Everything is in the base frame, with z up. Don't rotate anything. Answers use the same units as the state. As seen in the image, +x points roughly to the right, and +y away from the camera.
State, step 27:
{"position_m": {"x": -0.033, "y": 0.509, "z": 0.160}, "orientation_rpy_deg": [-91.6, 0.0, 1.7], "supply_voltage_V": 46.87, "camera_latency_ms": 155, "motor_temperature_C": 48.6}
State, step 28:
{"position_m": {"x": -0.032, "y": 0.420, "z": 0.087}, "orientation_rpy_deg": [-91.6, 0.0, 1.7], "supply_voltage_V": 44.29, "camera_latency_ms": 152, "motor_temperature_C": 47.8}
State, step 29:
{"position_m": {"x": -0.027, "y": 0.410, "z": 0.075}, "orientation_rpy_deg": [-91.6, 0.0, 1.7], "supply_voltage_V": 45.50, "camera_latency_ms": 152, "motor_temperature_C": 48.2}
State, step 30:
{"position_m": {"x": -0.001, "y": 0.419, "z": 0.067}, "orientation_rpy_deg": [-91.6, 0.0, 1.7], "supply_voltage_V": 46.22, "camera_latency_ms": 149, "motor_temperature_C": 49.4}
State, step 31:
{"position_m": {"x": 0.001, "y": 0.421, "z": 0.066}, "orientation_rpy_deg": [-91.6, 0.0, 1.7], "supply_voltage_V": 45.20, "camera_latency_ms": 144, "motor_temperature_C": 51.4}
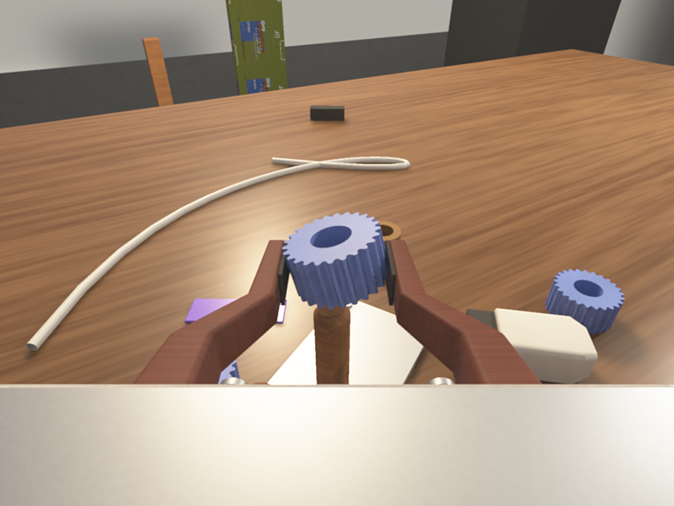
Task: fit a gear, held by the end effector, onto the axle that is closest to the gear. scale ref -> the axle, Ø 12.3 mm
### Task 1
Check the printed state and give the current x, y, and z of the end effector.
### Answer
{"x": 0.001, "y": 0.421, "z": 0.066}

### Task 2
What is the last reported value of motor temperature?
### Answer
51.4 C

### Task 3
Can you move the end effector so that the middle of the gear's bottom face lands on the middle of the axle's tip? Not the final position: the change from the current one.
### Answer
{"x": -0.003, "y": -0.003, "z": -0.011}

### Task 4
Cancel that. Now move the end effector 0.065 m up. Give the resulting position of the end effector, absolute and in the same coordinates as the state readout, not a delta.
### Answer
{"x": 0.001, "y": 0.421, "z": 0.131}
